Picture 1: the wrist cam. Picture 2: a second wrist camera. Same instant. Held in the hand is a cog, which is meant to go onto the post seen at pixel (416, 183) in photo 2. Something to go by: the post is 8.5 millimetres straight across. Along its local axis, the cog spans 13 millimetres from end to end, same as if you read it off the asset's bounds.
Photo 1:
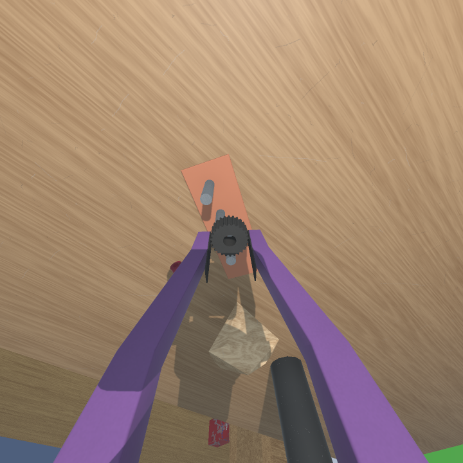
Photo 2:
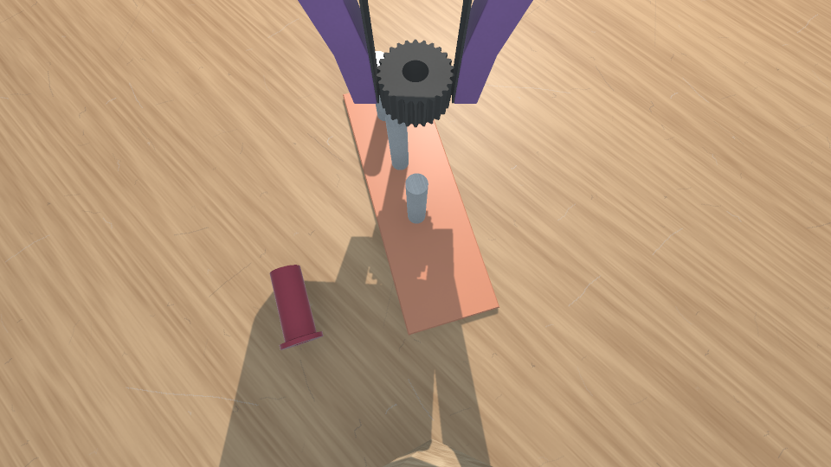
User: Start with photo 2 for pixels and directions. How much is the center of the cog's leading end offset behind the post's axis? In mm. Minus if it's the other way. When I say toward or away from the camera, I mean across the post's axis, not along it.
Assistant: 32.9
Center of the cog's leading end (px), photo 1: x=229, y=231
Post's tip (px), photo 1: x=230, y=261
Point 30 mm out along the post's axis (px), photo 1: x=231, y=287
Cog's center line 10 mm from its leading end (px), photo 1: x=229, y=238
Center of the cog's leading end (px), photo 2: x=415, y=96
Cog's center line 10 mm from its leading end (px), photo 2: x=415, y=77
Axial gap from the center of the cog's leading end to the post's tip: 6.4 mm
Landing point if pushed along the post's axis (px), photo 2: x=415, y=107
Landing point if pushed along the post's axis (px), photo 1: x=229, y=227
